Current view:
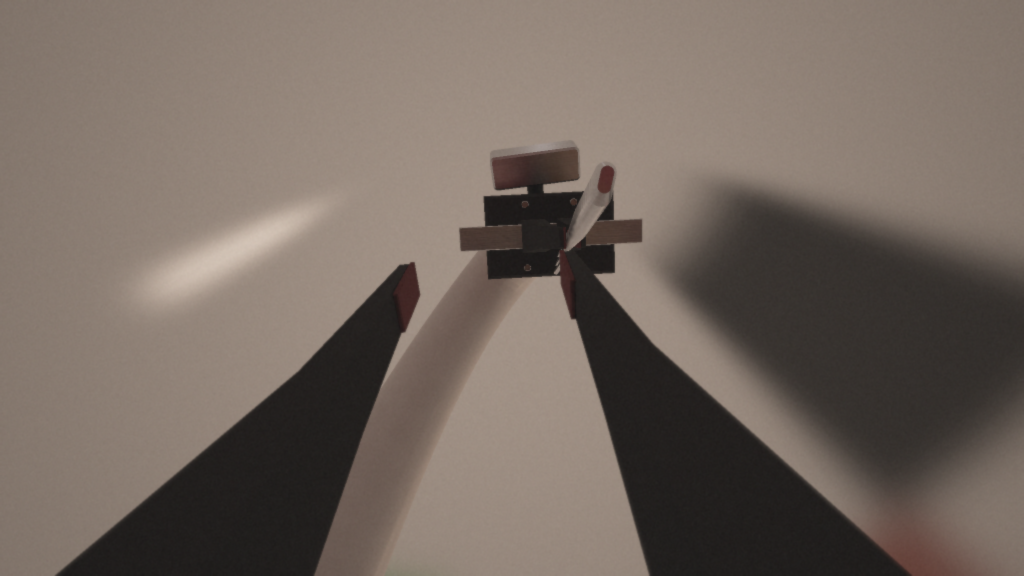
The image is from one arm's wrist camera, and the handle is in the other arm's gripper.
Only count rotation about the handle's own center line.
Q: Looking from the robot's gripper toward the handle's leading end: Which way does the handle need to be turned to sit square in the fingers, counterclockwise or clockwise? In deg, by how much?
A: Clockwise, 16.0°
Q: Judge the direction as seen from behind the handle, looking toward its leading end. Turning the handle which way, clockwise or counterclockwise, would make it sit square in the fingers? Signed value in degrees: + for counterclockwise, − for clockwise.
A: -16.0
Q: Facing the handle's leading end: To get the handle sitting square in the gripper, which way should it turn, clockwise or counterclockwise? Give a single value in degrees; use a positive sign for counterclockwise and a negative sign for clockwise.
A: 16.0
